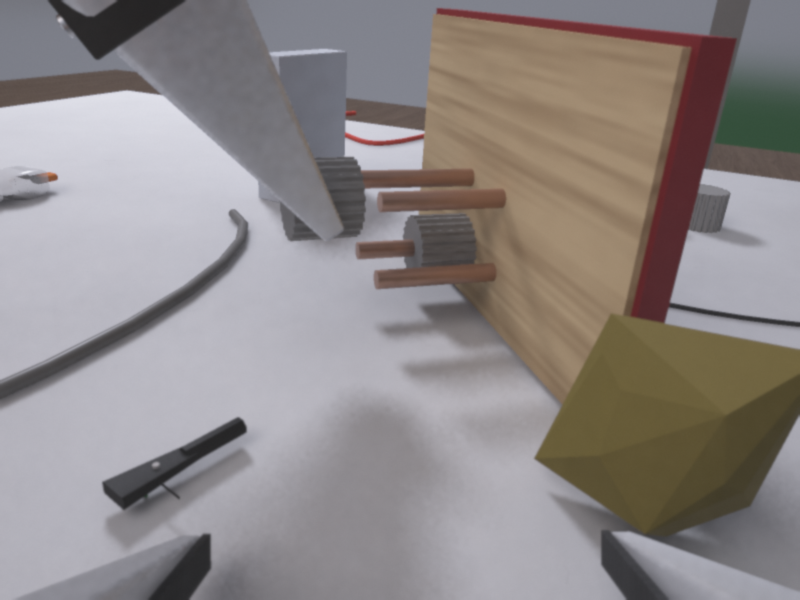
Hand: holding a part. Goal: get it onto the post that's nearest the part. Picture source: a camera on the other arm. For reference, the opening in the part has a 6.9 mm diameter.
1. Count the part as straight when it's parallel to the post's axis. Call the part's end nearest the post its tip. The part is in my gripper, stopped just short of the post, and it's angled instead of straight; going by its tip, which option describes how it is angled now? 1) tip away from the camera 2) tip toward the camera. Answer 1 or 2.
1
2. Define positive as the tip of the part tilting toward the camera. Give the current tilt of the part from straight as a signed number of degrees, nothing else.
-3.4
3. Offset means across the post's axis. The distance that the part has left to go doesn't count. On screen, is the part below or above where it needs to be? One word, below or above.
above
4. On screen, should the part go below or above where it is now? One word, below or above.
below
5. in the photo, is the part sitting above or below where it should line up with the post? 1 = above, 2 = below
1
